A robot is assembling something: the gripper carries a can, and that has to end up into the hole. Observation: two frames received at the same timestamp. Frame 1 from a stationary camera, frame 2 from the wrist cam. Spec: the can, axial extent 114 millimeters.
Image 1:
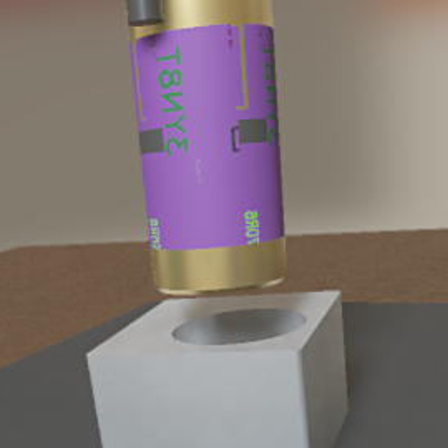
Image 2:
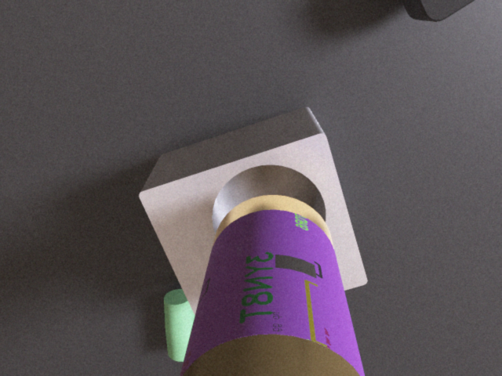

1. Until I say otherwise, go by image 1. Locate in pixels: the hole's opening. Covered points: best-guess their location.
(238, 325)

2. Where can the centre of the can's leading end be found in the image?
(220, 283)

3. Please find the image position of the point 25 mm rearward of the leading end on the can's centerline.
(215, 220)

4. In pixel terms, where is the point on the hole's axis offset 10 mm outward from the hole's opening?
(236, 301)

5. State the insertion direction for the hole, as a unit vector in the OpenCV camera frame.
[0.13, 0.94, 0.32]

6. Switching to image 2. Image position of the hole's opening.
(269, 218)

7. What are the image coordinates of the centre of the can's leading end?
(272, 247)

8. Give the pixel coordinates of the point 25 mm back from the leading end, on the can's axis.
(272, 277)

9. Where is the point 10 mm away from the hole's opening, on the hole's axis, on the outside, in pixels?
(270, 228)

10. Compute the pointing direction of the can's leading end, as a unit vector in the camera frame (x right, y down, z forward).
[0.04, -0.38, 0.92]

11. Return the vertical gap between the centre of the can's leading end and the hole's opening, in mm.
17.2

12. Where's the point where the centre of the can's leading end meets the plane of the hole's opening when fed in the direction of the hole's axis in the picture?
(270, 229)

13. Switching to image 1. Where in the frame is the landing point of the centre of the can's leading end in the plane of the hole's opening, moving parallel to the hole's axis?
(225, 325)

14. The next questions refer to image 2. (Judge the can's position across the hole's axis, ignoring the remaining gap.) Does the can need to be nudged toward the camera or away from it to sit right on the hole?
Toward it

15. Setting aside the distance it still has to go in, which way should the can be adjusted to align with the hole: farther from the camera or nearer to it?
Nearer

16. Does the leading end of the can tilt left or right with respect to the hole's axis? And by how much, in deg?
3 deg right

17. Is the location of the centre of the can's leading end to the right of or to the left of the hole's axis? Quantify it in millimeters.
0.2 mm right
